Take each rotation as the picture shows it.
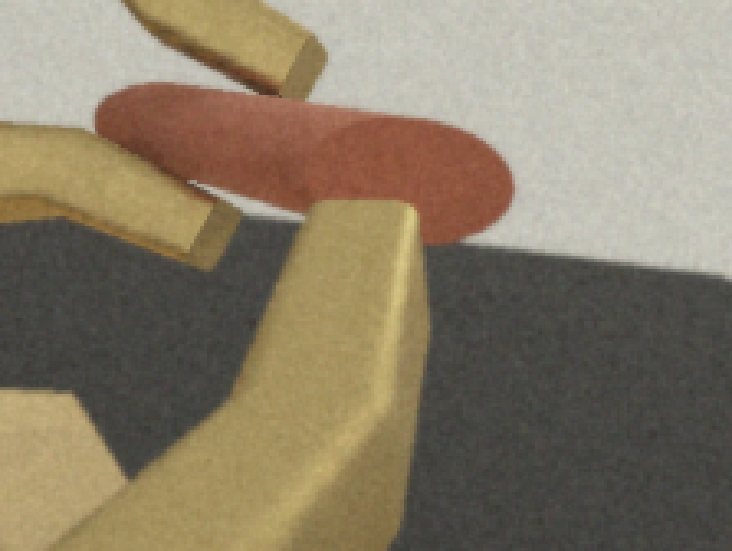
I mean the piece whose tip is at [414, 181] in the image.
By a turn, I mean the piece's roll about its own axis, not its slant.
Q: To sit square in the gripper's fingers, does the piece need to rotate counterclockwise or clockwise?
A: clockwise
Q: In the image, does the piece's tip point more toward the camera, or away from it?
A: toward
